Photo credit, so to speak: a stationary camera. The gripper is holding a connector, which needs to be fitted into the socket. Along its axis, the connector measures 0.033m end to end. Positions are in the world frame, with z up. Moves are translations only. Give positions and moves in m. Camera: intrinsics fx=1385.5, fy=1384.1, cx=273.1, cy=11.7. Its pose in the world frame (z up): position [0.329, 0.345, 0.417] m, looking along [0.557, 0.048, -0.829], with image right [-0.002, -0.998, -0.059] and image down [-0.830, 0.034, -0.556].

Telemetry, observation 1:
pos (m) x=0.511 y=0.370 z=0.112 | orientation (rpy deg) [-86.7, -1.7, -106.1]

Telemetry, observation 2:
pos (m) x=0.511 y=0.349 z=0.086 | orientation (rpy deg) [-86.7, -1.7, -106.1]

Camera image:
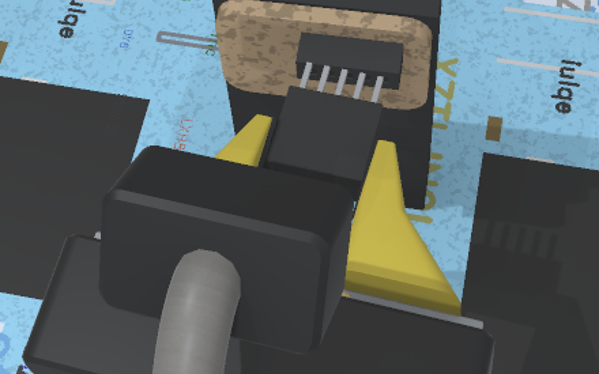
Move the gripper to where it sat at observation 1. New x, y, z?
x=0.511 y=0.370 z=0.112
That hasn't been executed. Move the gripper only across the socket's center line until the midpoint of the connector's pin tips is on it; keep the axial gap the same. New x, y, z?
x=0.511 y=0.349 z=0.078
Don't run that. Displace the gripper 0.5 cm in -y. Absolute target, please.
x=0.511 y=0.344 z=0.086
